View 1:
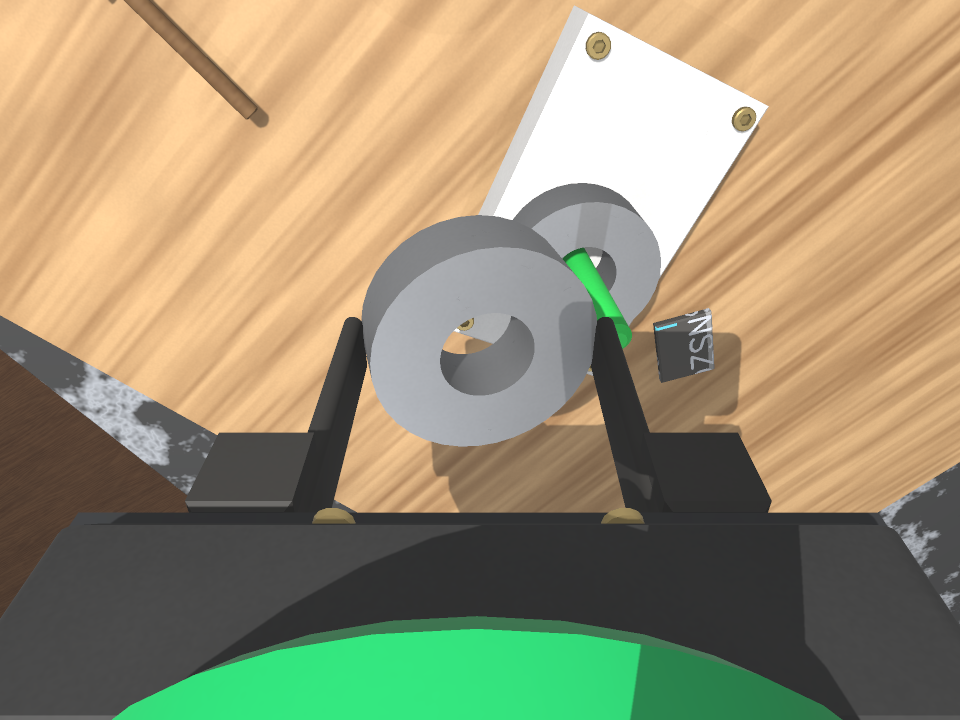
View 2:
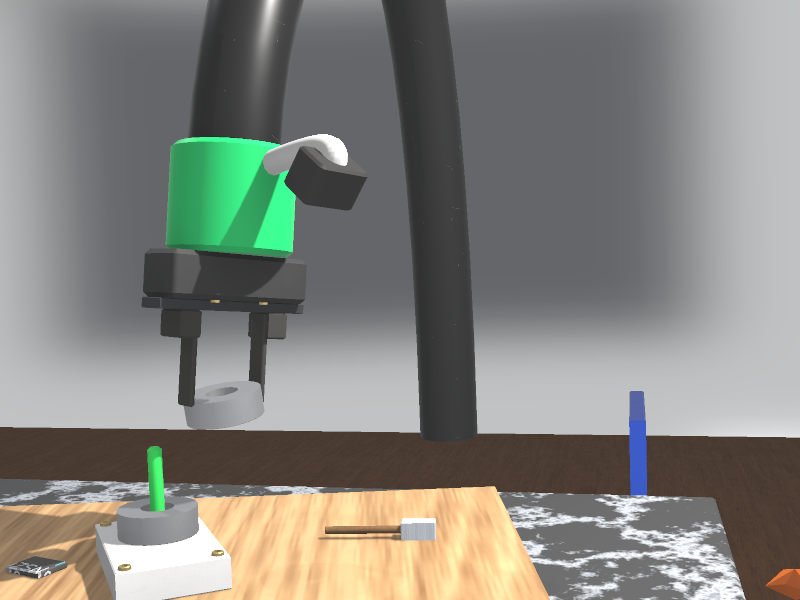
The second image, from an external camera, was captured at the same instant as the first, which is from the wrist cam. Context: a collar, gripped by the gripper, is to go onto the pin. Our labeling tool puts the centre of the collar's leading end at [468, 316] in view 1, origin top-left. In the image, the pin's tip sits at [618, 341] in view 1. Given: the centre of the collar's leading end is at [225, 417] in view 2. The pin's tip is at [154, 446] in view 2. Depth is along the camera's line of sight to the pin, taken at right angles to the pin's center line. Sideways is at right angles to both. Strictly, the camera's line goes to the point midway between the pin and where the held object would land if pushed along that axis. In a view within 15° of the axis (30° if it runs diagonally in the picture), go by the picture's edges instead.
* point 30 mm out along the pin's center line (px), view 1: [658, 419]
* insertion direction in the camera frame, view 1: [-0.11, -0.56, 0.82]
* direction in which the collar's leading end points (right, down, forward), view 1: [-0.25, -0.54, 0.80]
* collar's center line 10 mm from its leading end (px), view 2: [223, 400]
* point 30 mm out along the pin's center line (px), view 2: [151, 393]
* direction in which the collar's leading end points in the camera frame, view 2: [0.13, 0.98, 0.17]
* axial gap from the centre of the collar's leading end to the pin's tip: 12.5 mm
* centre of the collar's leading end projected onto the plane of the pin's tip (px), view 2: [226, 438]
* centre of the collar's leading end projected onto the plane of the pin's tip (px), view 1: [463, 288]
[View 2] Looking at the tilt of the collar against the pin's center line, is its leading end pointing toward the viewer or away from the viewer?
away
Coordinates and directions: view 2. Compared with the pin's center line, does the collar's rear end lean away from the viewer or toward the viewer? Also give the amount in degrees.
5 deg toward
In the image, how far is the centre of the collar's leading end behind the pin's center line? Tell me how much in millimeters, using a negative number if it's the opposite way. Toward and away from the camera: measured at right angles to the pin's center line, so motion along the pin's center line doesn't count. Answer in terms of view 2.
7.2
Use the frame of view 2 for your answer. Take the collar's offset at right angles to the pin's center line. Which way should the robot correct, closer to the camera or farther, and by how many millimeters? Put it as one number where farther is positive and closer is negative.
-7.2 mm
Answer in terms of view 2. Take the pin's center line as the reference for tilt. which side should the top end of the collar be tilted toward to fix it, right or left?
right
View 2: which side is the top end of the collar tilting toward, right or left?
left
